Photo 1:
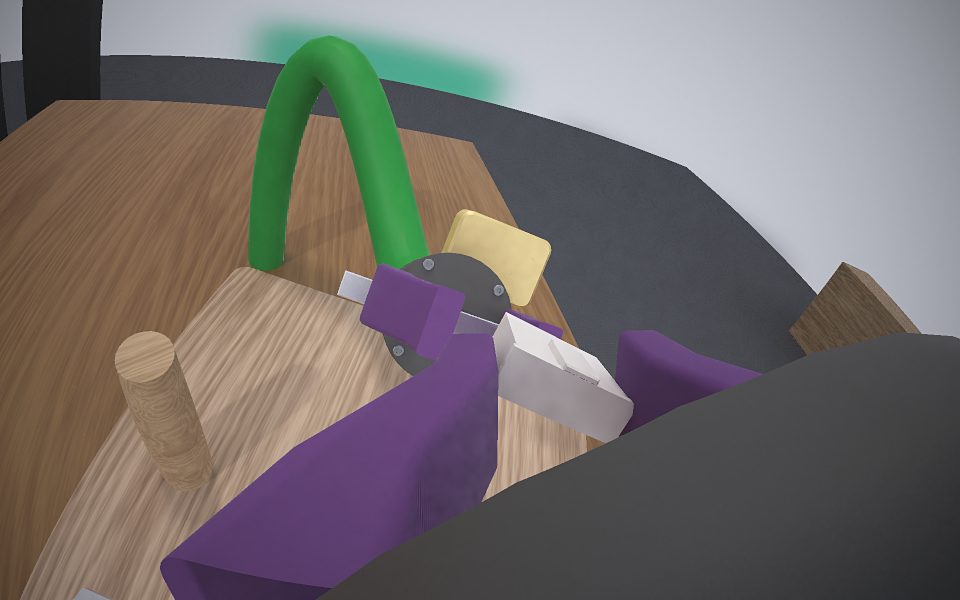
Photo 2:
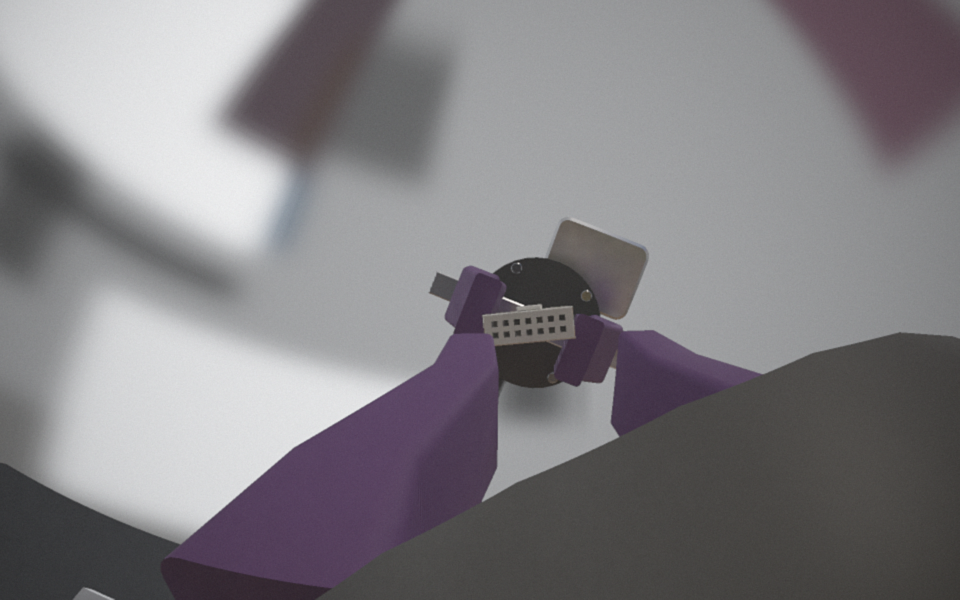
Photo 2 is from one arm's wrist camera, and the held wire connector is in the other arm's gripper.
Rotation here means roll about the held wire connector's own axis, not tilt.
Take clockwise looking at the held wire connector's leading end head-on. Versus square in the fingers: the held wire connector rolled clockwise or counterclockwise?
counterclockwise
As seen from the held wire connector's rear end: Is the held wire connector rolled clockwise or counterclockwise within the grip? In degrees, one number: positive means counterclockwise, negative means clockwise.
-28
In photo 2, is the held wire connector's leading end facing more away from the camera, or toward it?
toward
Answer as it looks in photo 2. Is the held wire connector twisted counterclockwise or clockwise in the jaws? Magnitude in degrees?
counterclockwise, 28°
